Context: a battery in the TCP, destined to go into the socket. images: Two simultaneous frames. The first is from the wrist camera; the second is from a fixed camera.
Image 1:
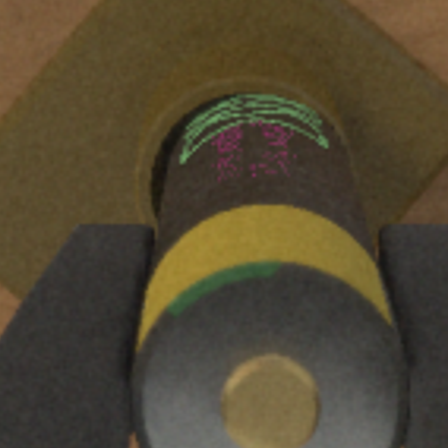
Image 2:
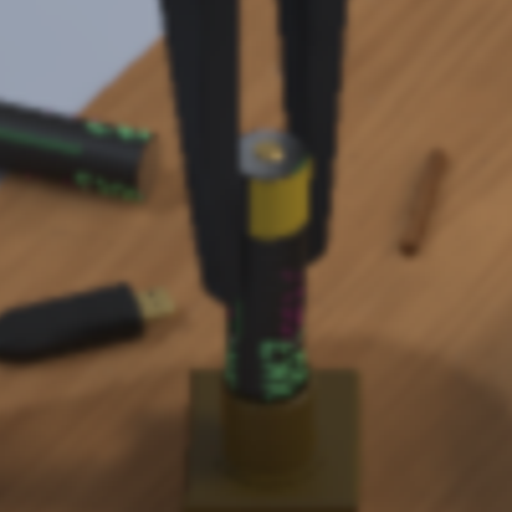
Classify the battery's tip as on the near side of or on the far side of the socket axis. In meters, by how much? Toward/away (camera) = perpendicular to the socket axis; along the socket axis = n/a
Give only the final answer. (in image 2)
0.0010 m to the near side

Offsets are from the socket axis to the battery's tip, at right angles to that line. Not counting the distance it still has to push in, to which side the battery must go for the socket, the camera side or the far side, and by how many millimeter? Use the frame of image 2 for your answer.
To the far side, 1.0 mm.

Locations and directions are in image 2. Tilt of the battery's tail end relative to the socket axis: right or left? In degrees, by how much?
1° right

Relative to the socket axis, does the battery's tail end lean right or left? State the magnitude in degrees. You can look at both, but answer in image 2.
1° right
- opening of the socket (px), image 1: [245, 187]
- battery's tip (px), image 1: [259, 185]
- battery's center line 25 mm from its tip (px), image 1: [264, 271]
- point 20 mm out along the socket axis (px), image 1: [252, 256]
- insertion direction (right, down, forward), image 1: [-0.03, -0.09, 1.00]
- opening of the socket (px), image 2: [267, 376]
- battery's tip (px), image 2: [265, 373]
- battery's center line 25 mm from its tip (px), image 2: [266, 266]
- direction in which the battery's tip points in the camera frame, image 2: [0.00, 0.74, 0.67]
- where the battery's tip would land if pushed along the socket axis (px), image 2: [265, 380]
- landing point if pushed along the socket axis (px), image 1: [258, 180]
